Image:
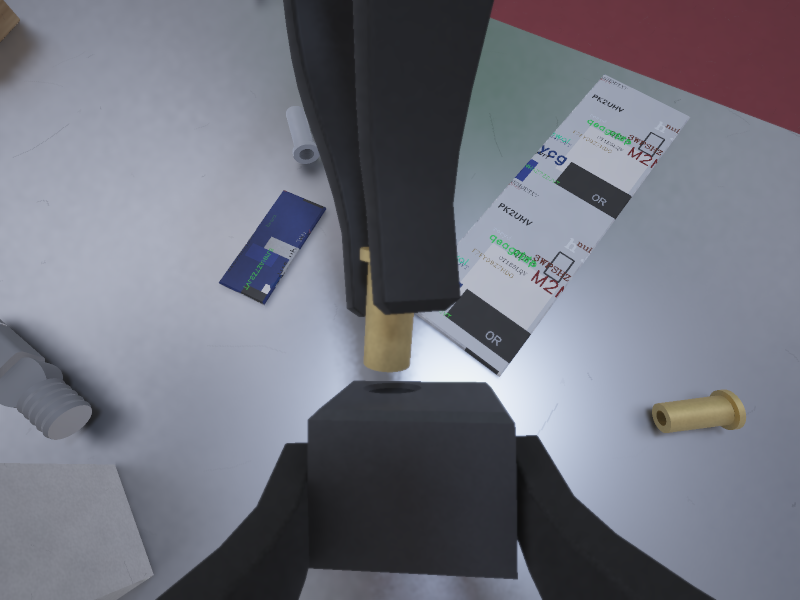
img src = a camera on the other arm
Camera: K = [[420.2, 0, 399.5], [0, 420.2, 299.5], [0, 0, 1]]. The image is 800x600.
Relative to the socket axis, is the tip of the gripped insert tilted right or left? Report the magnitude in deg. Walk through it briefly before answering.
Tip at (386,363)
10 mm back along its center line: (389,314)
If it were straight, that would be at (386,313)
The difference has a component of 3.3 px right
At about 5.07 px/mm, that's 3.3 / 5.07 = 0.7 mm
Its back end leans asin(0.7 / 10) = 4° that way, so its tip points left
Answer: left, 4 deg

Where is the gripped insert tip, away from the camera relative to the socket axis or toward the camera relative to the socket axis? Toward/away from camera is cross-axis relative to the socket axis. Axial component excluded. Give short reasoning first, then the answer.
Tip at (386,363), socket at (392,387)
Gap along the axis ≈ 5.4 mm
Pushed straight in, it lands at (387,390)
Its miss has a component of 3.0 px toward the camera
Scale that way ≈ 0.93 px/mm
Offset = 3.0 / 0.93 = 3.2 mm
Answer: toward

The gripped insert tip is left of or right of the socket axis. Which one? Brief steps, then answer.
Tip at (386,363), socket at (392,387)
Gap along the axis ≈ 5.4 mm
Pushed straight in, it lands at (387,390)
Its miss has a component of 5.0 px left
Scale that way ≈ 4.93 px/mm
Offset = 5.0 / 4.93 = 1.0 mm
Answer: left

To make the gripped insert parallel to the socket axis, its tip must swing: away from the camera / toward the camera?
toward
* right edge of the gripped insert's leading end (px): (410,364)
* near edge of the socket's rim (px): (392,392)
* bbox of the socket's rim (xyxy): [367, 383, 416, 392]
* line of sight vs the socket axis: 80 deg
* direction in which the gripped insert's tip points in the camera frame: [-0.06, 0.98, 0.20]
